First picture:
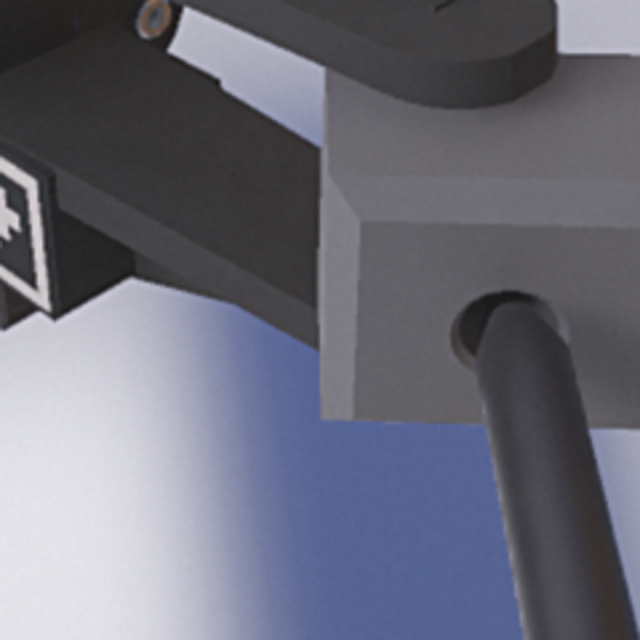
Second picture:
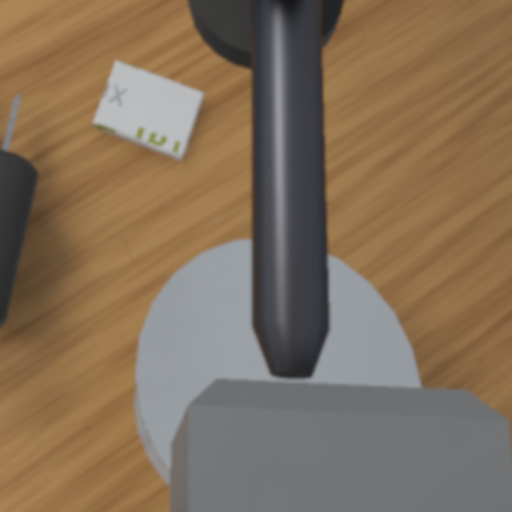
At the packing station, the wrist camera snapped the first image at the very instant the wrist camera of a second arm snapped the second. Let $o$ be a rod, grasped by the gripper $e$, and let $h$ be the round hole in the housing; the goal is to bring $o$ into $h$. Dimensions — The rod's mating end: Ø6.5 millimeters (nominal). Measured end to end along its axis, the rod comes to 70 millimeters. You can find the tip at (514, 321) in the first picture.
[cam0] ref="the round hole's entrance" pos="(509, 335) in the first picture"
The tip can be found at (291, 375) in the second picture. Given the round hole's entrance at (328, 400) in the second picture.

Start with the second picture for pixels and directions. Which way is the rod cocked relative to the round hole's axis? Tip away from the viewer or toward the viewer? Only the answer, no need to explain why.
toward
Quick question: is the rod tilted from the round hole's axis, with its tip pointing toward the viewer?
yes
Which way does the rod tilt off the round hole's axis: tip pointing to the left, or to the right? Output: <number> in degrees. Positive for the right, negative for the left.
-1
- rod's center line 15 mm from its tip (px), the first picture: (550, 489)
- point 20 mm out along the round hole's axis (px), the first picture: (543, 560)
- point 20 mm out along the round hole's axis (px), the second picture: (318, 163)
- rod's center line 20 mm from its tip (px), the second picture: (288, 144)
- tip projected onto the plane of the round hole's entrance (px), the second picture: (292, 399)
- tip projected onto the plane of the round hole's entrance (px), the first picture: (511, 303)
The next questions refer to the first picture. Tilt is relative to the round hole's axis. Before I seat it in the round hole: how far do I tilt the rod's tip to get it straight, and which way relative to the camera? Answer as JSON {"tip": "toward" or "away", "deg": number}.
{"tip": "away", "deg": 2}
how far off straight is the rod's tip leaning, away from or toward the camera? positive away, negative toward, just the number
-2°
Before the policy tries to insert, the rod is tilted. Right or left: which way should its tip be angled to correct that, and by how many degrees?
Right, 2 degrees
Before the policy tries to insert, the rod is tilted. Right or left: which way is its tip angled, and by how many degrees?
Left, 2 degrees
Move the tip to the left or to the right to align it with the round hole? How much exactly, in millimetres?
0 mm
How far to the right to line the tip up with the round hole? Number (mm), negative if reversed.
0
